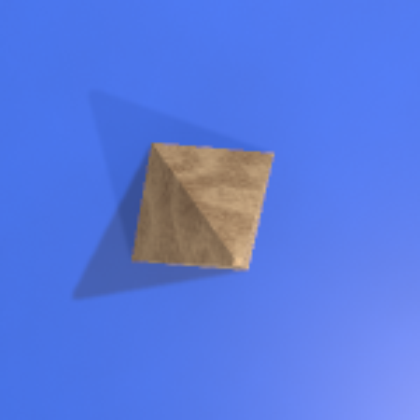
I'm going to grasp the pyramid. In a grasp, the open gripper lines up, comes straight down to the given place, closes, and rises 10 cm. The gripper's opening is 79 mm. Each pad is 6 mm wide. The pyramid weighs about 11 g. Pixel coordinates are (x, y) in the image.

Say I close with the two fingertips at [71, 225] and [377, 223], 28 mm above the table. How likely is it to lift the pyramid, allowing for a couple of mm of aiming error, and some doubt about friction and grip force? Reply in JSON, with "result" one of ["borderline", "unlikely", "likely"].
{"result": "likely"}
